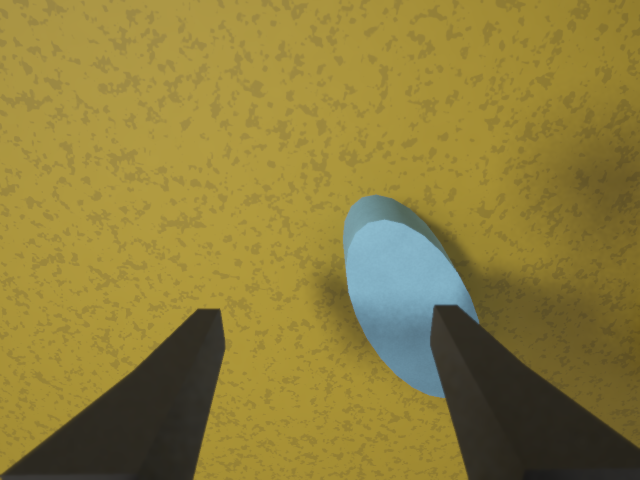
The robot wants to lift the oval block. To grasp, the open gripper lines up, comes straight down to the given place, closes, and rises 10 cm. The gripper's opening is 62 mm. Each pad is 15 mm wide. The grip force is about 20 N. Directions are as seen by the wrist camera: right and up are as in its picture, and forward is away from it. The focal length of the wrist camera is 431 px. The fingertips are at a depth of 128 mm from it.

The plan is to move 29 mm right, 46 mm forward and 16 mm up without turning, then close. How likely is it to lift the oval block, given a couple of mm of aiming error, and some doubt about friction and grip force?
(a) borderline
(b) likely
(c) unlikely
b

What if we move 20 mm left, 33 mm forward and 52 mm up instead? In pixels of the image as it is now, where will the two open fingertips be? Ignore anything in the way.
(190, 170) and (355, 166)

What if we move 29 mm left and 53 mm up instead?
(125, 149) and (333, 145)
